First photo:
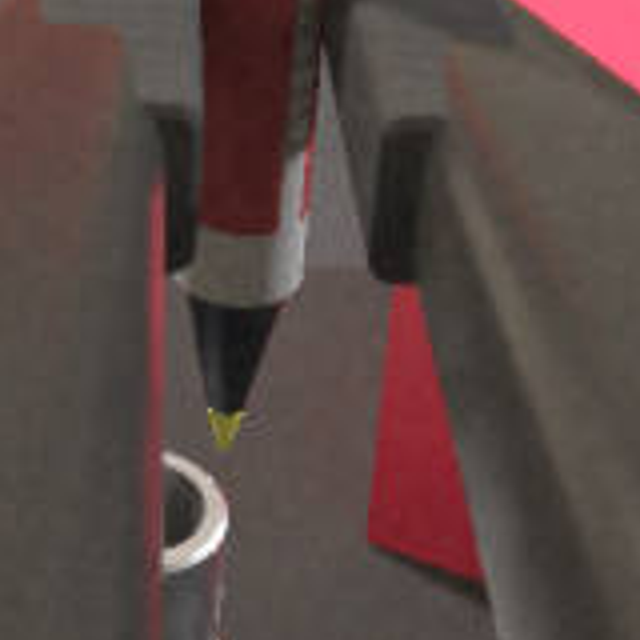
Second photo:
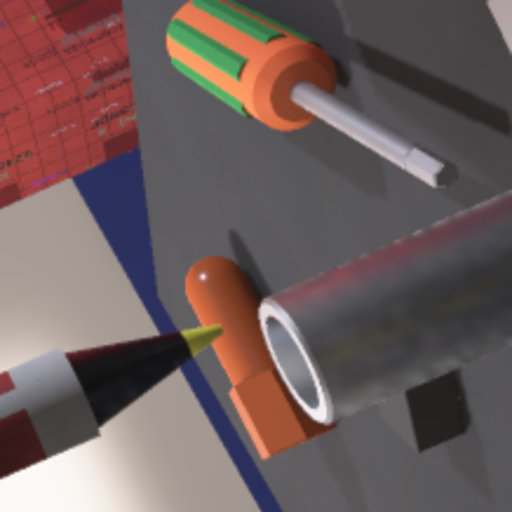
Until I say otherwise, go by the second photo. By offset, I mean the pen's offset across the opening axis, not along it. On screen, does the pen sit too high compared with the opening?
Yes
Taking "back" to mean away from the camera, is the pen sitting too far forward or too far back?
too far forward
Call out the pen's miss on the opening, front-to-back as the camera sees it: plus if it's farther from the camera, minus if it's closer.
-1.9 mm
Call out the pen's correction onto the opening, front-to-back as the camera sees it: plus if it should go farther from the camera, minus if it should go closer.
+1.9 mm
